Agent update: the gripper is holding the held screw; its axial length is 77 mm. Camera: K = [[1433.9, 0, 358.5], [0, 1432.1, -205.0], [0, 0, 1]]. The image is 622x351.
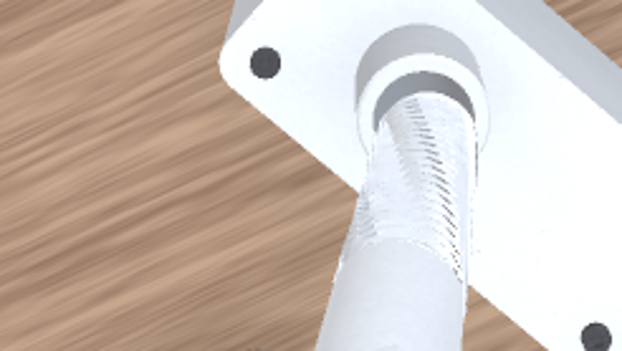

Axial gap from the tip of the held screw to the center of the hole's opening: 9.0 mm
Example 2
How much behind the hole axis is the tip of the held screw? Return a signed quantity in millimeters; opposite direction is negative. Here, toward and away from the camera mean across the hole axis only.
-0.9
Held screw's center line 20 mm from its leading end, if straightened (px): (440, 211)
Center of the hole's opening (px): (423, 120)
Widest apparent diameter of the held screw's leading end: 101 px
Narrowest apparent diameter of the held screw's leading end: 95 px
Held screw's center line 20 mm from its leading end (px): (414, 211)
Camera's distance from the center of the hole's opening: 17.8 cm
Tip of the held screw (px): (428, 140)
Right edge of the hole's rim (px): (474, 112)
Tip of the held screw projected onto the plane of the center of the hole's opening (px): (424, 113)
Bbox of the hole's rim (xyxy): [372, 71, 475, 169]
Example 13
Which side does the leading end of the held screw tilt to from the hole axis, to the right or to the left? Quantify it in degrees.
7.2° right
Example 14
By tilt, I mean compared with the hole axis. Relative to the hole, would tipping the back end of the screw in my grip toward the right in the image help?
Yes
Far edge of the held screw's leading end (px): (435, 188)
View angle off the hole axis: 20.0°
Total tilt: 7.2°
